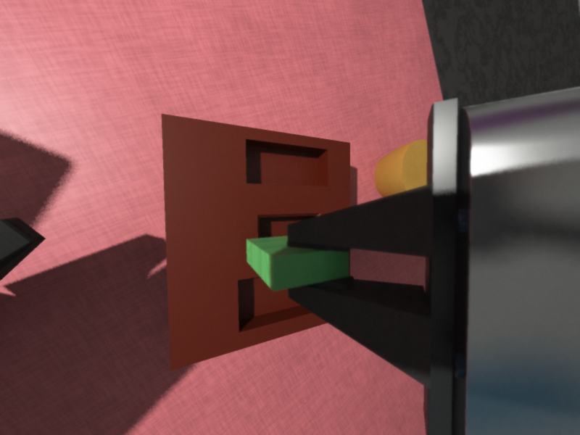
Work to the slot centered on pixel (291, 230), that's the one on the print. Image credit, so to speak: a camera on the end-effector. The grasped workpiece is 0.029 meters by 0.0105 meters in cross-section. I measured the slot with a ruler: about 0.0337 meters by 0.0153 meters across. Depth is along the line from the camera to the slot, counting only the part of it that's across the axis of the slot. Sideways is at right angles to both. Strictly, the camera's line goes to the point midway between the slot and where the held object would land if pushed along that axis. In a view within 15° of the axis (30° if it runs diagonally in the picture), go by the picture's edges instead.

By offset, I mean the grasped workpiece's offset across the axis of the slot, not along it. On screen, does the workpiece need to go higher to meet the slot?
Yes

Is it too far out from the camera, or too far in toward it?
Too far in toward the camera, 7.0 mm.

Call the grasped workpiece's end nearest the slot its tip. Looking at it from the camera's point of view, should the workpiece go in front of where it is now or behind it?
behind

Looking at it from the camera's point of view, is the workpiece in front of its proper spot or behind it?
front
